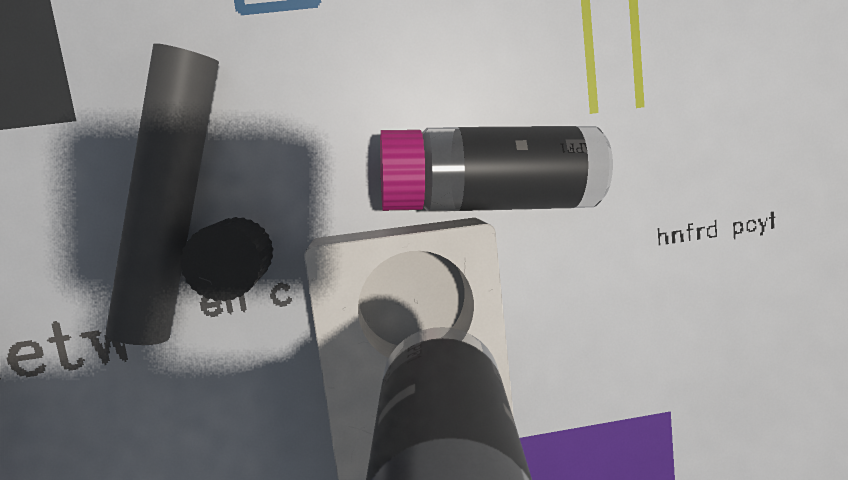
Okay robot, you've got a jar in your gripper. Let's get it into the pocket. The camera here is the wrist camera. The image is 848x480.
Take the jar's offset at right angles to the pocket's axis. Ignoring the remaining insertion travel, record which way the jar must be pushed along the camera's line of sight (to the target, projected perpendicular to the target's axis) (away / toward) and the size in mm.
Toward, 4.1 mm

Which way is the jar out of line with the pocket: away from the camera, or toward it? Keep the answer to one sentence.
It is out of line away from the camera.

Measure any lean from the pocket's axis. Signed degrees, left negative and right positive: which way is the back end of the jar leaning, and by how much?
-7°

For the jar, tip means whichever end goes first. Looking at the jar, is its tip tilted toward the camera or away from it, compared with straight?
toward

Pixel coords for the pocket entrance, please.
x=416, y=308

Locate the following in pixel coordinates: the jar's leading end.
x=441, y=378

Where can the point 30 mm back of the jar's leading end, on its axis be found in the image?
x=446, y=457

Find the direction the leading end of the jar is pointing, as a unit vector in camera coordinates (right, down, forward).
[0.00, -0.20, 0.98]

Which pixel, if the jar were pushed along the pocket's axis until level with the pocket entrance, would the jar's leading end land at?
x=420, y=320

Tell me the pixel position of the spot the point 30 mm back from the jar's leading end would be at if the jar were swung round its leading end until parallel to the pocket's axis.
x=465, y=445
